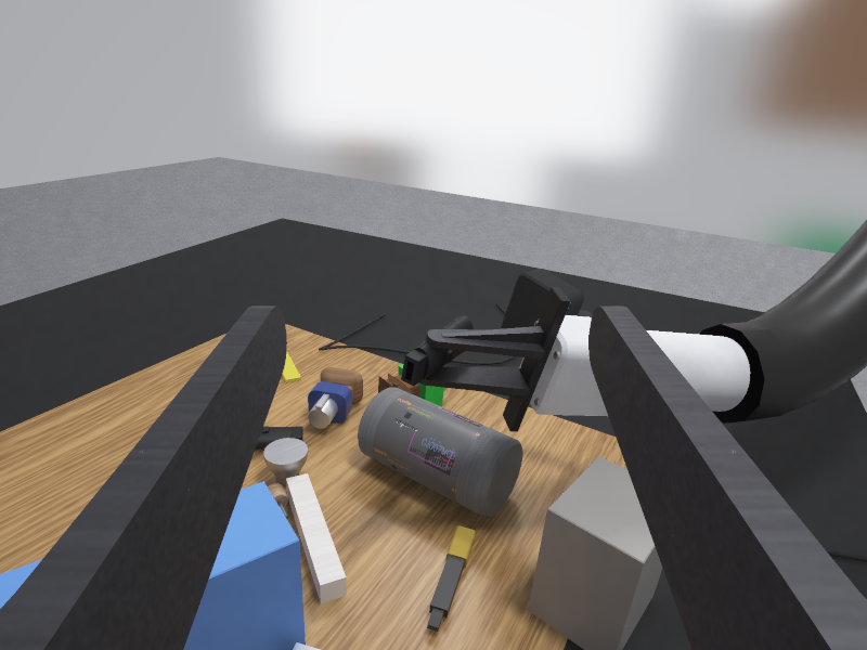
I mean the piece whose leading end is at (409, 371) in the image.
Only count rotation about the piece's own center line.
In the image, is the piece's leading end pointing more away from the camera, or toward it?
Toward
